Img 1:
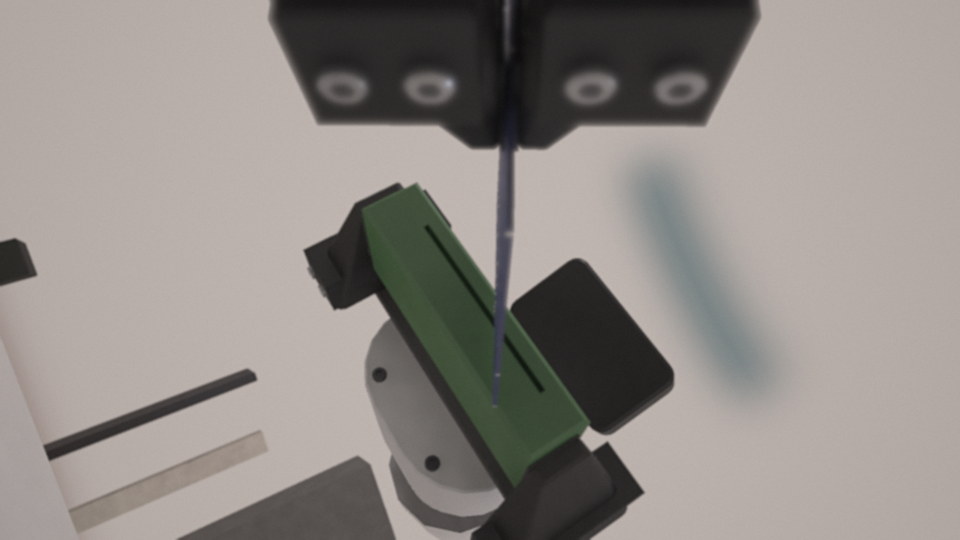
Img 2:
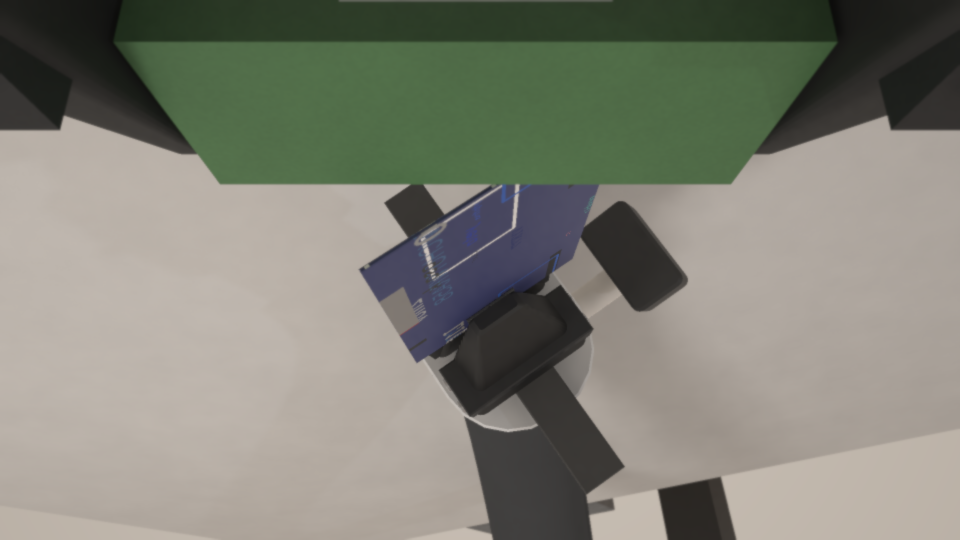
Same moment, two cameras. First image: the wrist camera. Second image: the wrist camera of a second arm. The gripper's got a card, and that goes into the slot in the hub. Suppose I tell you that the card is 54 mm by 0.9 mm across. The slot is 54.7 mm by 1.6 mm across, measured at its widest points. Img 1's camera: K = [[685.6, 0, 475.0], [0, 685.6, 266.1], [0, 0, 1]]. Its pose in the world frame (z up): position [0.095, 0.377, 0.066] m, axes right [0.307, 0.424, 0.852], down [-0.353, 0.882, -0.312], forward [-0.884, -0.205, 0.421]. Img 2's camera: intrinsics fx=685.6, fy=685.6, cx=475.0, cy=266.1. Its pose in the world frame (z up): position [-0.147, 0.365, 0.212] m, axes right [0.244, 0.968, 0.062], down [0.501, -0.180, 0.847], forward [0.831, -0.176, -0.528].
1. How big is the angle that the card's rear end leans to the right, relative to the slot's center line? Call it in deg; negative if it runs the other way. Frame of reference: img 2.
1

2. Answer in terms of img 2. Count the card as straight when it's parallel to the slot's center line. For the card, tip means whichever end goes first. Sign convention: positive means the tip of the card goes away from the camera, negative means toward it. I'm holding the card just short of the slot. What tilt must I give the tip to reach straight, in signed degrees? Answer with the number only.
3

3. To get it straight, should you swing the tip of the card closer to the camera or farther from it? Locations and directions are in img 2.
farther

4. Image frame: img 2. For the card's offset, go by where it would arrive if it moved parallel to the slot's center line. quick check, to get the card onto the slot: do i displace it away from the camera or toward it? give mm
away from the camera, 2.8 mm

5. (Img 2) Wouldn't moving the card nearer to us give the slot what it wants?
No

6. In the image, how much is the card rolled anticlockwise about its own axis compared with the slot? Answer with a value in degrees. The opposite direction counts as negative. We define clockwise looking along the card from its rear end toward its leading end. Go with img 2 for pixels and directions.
-34

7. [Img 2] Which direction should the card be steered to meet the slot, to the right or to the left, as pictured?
It should be steered to the left.

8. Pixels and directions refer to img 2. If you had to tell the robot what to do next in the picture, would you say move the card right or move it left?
I'd say move it left.
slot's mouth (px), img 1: (480, 303)
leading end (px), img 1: (496, 300)
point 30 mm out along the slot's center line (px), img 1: (486, 243)
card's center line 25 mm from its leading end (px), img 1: (499, 255)
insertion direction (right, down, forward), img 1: [-0.03, 0.48, 0.88]
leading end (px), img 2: (498, 182)
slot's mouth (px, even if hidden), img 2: (483, 157)
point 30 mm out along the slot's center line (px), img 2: (481, 231)
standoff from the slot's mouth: 3.2 mm
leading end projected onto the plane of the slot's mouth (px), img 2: (498, 173)
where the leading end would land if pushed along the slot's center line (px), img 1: (495, 305)

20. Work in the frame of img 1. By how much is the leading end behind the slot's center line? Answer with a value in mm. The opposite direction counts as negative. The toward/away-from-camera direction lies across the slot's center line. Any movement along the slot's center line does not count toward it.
-0.1
